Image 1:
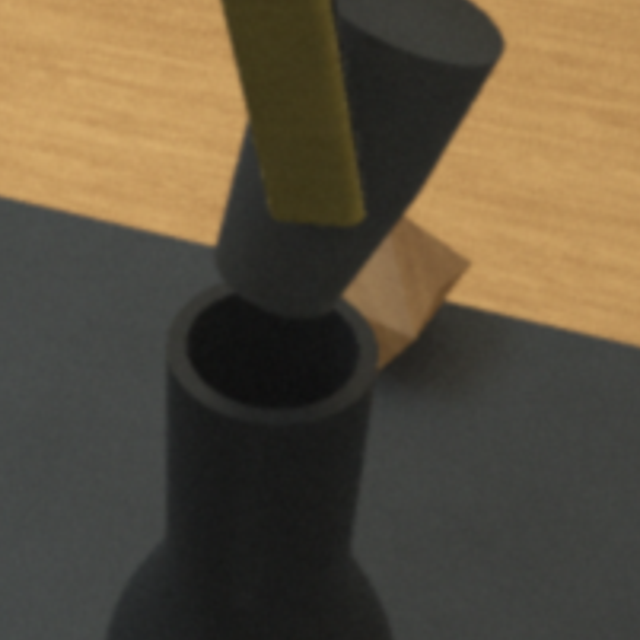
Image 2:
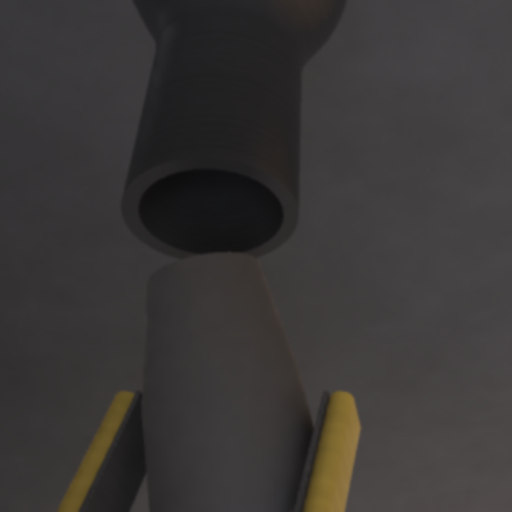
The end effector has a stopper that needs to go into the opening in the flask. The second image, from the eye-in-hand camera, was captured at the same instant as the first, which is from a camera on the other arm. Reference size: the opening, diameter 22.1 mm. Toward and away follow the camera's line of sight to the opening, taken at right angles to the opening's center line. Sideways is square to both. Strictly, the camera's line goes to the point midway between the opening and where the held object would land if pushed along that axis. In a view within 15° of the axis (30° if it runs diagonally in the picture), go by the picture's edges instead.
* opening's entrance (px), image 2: [213, 214]
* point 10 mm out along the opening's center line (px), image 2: [207, 264]
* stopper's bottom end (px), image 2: [205, 275]
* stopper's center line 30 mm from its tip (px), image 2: [237, 474]
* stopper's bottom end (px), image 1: [276, 272]
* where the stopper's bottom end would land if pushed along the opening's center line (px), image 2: [212, 214]
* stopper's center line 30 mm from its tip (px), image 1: [376, 65]
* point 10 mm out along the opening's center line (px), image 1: [276, 286]
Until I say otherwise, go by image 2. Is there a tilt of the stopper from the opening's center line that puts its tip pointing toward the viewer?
yes
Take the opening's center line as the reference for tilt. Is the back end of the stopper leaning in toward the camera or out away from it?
away
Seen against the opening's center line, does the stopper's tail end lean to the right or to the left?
right
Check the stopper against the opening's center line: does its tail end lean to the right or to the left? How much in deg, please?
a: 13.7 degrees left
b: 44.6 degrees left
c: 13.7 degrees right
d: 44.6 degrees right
c
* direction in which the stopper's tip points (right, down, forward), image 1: [-0.32, 0.76, 0.57]
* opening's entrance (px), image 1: [272, 345]
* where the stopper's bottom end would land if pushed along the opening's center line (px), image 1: [270, 345]
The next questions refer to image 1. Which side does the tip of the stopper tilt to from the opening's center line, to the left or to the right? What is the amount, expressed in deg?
left, 17.9 degrees
